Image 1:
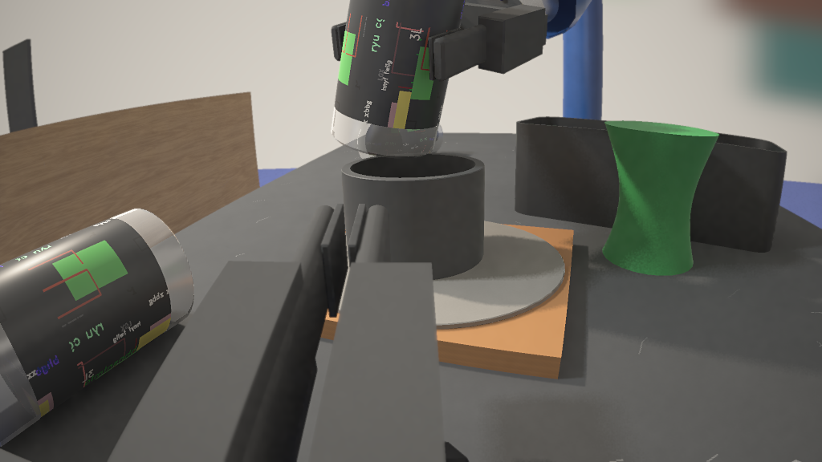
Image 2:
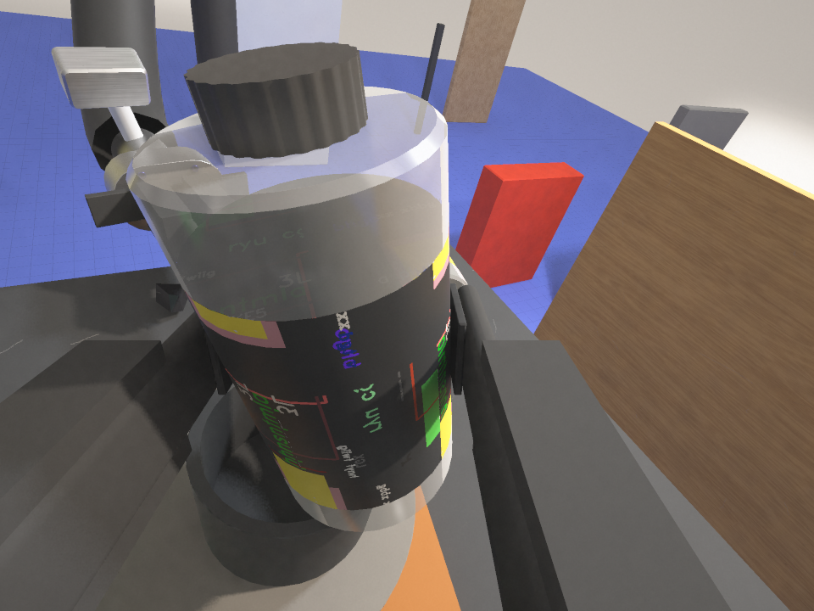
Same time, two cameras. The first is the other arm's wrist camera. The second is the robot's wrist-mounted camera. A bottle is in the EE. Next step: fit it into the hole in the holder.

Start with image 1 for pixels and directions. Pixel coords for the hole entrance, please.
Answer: (412, 164)
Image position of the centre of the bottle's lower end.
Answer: (382, 139)
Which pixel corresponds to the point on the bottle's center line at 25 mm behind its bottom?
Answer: (389, 100)
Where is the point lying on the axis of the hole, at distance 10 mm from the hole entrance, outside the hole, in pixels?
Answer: (412, 146)
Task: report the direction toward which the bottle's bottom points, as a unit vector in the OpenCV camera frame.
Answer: [-0.18, 0.86, 0.48]
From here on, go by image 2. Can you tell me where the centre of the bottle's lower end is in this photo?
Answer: (369, 447)
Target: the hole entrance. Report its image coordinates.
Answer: (294, 433)
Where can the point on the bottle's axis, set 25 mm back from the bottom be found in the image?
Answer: (359, 408)
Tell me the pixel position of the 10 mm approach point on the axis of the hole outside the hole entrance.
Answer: (295, 419)
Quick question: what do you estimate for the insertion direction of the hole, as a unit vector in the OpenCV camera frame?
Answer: [-0.20, 0.73, 0.65]
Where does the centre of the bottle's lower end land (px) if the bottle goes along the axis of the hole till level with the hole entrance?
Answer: (365, 461)
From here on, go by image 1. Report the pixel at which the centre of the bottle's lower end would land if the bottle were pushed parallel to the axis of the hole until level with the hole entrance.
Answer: (383, 157)
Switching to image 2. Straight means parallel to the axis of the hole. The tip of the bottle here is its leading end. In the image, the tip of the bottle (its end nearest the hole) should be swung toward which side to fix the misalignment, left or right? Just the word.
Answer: left
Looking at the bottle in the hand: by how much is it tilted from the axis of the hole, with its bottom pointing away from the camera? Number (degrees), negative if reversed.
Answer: -0.3
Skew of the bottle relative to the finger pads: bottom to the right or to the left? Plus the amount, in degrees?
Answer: 4.5° right
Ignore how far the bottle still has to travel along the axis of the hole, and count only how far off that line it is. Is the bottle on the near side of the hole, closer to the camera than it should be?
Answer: Yes
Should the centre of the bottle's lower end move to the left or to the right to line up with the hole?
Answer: Left
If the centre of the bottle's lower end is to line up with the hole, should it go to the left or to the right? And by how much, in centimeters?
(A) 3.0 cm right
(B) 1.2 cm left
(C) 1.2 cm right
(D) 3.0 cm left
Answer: D
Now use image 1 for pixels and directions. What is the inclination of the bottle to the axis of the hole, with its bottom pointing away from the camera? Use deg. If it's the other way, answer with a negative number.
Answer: 11.0
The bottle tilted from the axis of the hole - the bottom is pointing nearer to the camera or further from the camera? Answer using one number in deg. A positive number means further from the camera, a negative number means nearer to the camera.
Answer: 11.0
